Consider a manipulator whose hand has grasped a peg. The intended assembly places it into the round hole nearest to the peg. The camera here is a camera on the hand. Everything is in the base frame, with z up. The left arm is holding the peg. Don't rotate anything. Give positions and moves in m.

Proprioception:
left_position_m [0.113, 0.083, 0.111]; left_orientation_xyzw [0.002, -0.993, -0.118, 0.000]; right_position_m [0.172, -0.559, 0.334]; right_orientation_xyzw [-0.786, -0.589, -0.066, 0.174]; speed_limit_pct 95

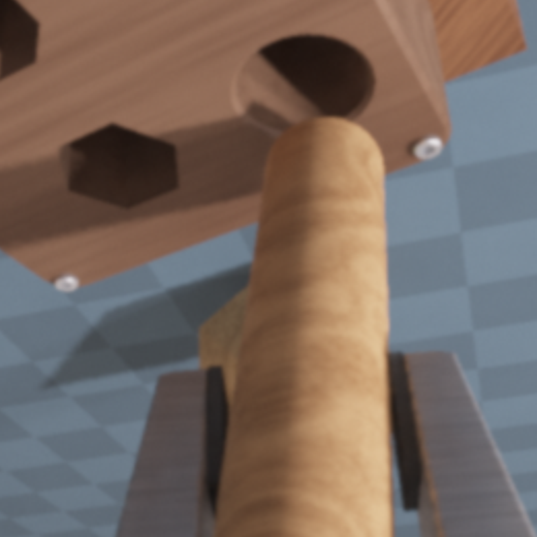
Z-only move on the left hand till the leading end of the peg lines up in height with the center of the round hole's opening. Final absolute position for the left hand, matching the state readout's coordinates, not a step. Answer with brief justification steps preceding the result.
Now at [0.113, 0.083, 0.111]
Move by [0.000, 0.000, -0.010]
x: 0.113 + 0.000 = 0.113
y: 0.083 + 0.000 = 0.083
z: 0.111 - 0.010 = 0.101
Final answer: [0.113, 0.083, 0.101]

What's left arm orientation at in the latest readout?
[0.002, -0.993, -0.118, 0.000]
